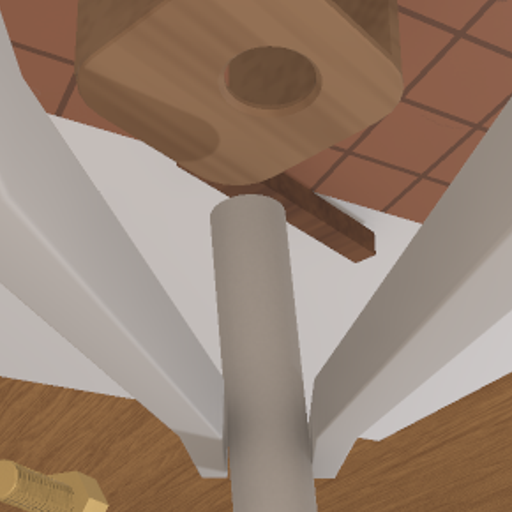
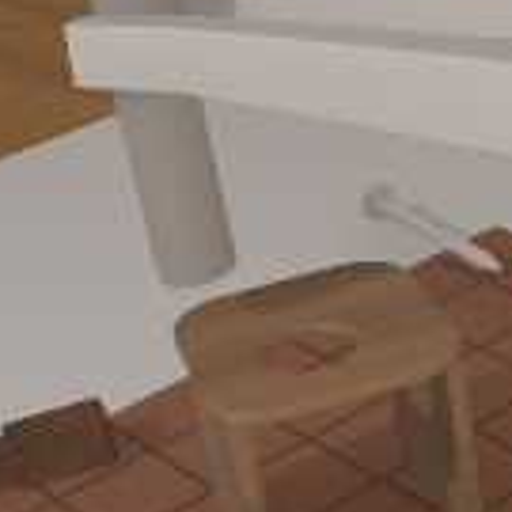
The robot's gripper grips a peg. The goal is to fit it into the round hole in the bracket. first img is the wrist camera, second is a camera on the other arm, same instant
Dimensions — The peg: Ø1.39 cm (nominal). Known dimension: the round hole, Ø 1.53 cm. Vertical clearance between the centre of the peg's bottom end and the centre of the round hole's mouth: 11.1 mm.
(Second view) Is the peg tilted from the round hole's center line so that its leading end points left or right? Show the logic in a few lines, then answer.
Leading end at (197, 267)
30 mm back along its center line: (160, 108)
If it were straight, that would be at (167, 102)
The difference has a component of 7.4 px left
At about 6.13 px/mm, that's 7.4 / 6.13 = 1.2 mm
Its rear end leans asin(1.2 / 30) = 2° that way, so its leading end points right
Answer: Right
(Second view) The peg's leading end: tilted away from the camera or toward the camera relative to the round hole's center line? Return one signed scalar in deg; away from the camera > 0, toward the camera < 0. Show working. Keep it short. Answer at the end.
Leading end at (197, 267)
30 mm back along its center line: (160, 108)
If it were straight, that would be at (167, 102)
The difference has a component of 3.8 px toward the camera
At about 1.98 px/mm, that's 3.8 / 1.98 = 1.9 mm
Its rear end leans asin(1.9 / 30) = 4° that way, so its leading end points away from the camera
Answer: 4
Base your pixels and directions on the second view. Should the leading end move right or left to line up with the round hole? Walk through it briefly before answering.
Leading end at (197, 267), round hole at (311, 346)
Gap along the axis ≈ 11.1 mm
Pushed straight in, it lands at (208, 324)
Its miss has a component of 96.8 px left
Scale that way ≈ 5.87 px/mm
Offset = 96.8 / 5.87 = 16.5 mm
Answer: Right
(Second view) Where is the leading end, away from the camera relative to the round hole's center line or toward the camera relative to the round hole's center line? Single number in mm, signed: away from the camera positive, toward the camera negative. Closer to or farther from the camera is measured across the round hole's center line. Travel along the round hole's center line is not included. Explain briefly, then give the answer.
The second view: leading end at (197, 267), round hole at (311, 346)
The first view: leading end at (247, 216), round hole at (270, 83)
Let g be the gap along the axis, d the offset away from the second view's camera, and s the offset to the right in the second view
s ≈ -16.5 mm
In the second view it looks 16.7 mm out along the axis: 0.89 g + 0.46 d + 0.02 s = 16.7
In the first view it looks -4.6 mm across the axis (right is positive): -0.85 d - 0.52 s = -4.6
Solving: g = 11.1 mm, d = 15.5 mm
Answer: 15.5
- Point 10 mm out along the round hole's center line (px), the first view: (271, 134)
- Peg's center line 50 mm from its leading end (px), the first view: (271, 475)
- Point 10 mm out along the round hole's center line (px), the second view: (302, 293)
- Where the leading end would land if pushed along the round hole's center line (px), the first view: (247, 164)
